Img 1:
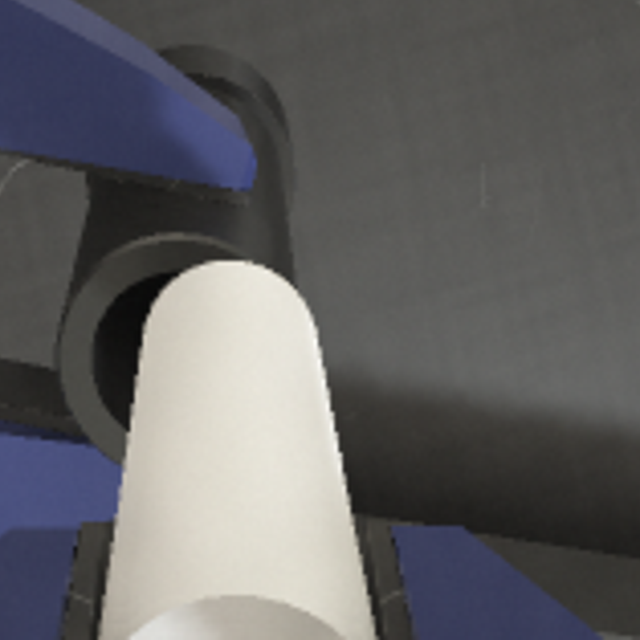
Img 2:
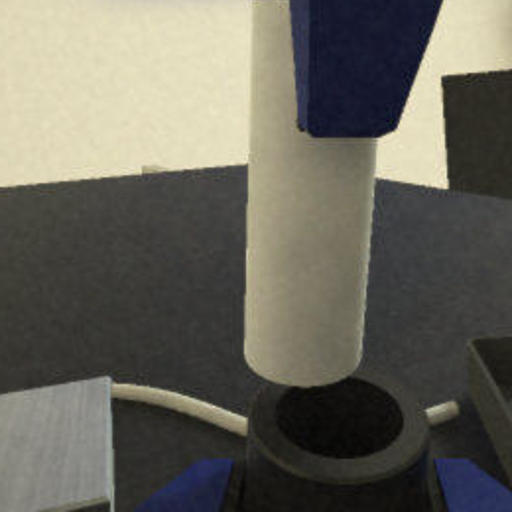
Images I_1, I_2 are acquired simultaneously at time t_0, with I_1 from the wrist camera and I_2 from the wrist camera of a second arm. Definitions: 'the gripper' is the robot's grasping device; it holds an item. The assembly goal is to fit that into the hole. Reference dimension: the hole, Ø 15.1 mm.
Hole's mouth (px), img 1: (179, 360)
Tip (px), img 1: (229, 347)
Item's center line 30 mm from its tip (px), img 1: (235, 591)
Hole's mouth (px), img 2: (339, 413)
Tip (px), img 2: (303, 351)
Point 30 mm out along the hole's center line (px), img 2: (353, 162)
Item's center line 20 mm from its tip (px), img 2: (311, 190)
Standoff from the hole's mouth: 5.5 mm
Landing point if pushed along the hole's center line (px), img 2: (300, 394)
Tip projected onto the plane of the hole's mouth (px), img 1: (229, 316)

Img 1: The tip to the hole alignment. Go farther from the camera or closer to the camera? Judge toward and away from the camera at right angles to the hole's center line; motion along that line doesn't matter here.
Farther

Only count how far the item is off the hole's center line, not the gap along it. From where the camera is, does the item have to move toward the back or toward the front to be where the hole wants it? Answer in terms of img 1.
back

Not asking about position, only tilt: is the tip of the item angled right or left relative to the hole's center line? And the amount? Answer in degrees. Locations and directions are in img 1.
0°
